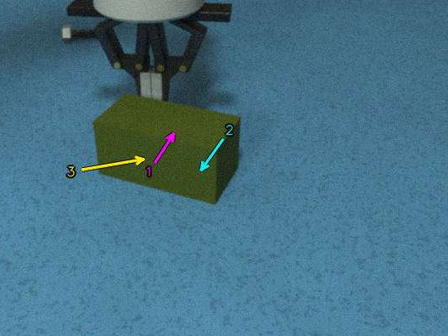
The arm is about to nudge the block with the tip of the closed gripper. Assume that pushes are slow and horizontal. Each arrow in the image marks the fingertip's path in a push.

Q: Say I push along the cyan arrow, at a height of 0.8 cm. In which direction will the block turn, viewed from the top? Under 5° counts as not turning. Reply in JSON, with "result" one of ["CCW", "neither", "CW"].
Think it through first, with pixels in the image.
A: The push goes from [222, 139] to [201, 169].
In the image, it goes mostly down.
The center of mass is at [167, 146]. Projected to the push's height, it's at [168, 161].
The push's line passes right of the center of mass.
Pushing down, right of the center of mass, turns it clockwise.
Answer: {"result": "CW"}
